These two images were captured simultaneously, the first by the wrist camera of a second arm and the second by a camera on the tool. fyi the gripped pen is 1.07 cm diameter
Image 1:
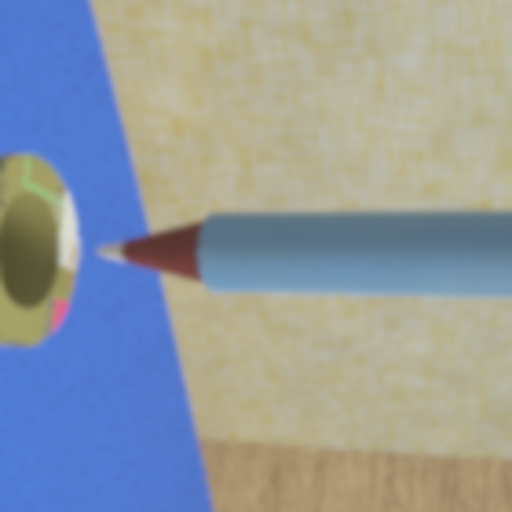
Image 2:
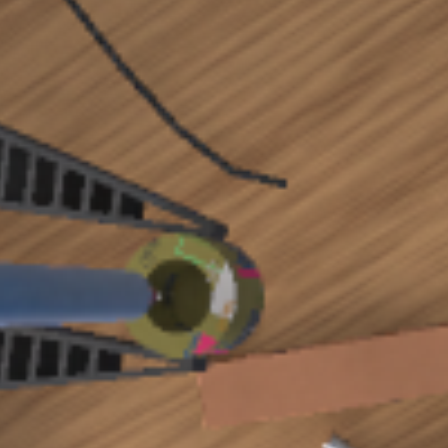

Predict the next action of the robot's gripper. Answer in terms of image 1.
It's lined up and straight, so guide it straight in.
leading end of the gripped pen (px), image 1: [99, 251]
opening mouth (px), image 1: [29, 250]
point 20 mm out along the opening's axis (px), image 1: [151, 251]
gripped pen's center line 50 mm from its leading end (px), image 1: [454, 254]
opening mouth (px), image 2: [176, 296]
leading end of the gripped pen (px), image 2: [158, 295]
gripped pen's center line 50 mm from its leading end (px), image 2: [59, 294]
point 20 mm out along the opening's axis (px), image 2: [144, 295]
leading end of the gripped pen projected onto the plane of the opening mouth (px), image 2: [176, 296]
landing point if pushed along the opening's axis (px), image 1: [29, 250]

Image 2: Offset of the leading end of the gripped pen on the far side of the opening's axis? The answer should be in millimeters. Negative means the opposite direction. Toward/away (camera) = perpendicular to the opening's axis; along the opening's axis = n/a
0.0
